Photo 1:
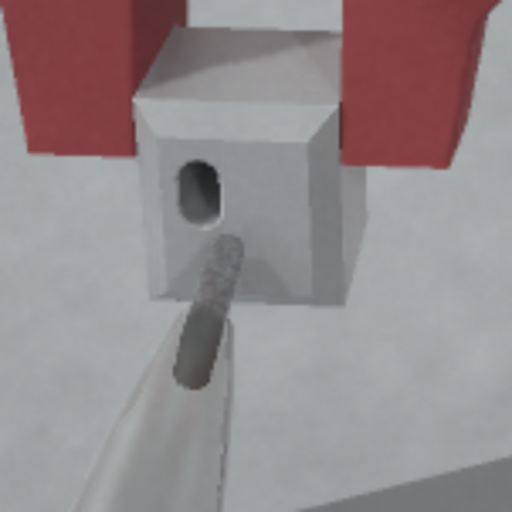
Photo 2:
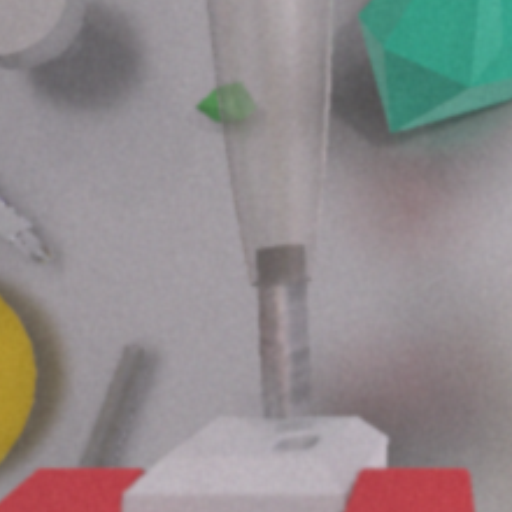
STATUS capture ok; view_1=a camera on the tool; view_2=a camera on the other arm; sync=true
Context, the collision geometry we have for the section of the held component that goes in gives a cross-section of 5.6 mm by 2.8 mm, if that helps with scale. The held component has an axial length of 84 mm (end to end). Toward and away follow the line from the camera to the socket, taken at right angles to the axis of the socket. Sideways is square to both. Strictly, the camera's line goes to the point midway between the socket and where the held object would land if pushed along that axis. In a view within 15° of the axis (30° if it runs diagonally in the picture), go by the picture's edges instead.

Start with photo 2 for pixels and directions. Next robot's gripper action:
Tilt the held component's back end 2.5° to the right, pivoting on its leading end. Twist it 13.9° anticlockwise, as seen from its back end. Move the held component 1 mm to the right and 6 mm nearer to the camera. Then guide it straight in.
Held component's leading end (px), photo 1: (224, 261)
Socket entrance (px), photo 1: (199, 195)
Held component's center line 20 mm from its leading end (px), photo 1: (181, 404)
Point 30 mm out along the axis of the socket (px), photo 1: (103, 412)
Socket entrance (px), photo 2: (295, 441)
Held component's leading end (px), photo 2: (287, 412)
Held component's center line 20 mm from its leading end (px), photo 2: (278, 179)
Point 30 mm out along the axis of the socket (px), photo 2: (297, 72)
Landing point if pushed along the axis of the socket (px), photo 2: (287, 426)
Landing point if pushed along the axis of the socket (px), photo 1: (227, 254)

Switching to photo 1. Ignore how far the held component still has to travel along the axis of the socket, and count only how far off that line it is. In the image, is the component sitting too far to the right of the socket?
Yes

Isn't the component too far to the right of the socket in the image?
Yes
